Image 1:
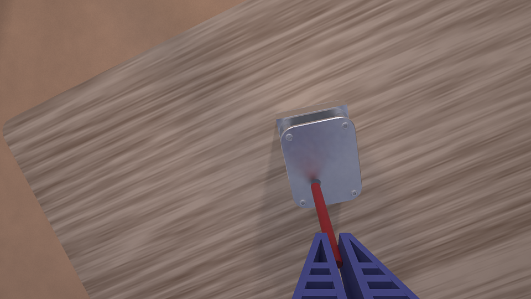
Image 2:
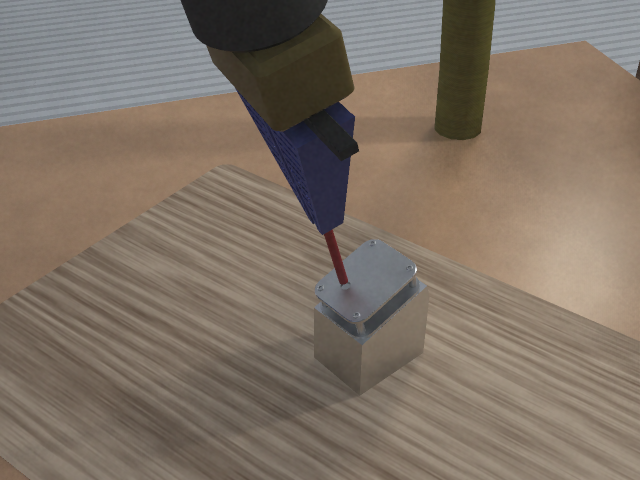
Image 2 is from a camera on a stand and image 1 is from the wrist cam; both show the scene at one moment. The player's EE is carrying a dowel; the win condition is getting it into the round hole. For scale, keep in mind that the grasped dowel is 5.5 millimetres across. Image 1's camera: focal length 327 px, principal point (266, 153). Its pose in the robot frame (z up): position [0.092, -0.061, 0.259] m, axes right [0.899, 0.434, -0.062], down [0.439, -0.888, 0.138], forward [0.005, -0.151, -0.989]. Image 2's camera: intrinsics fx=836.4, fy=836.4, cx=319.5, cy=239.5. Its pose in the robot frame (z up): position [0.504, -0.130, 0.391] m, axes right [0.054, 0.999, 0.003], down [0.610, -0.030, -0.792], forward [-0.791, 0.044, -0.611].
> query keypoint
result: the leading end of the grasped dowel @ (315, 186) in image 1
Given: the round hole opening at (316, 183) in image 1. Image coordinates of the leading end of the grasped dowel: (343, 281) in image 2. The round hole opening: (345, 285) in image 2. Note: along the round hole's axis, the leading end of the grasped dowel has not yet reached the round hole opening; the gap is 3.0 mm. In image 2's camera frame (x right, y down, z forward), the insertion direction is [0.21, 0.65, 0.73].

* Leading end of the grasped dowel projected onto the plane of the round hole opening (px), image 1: (314, 183)
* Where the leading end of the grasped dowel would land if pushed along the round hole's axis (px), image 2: (344, 284)
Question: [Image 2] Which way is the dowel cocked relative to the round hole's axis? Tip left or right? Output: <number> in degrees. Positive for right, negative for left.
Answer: 0
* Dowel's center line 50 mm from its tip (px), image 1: (330, 241)
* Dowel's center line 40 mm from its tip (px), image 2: (330, 237)
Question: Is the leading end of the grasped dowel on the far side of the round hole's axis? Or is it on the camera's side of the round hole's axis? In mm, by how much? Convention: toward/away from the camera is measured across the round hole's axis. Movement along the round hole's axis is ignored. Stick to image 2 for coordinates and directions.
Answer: Far side, 0.8 mm
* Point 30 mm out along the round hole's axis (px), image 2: (335, 253)
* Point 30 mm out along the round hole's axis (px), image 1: (324, 212)
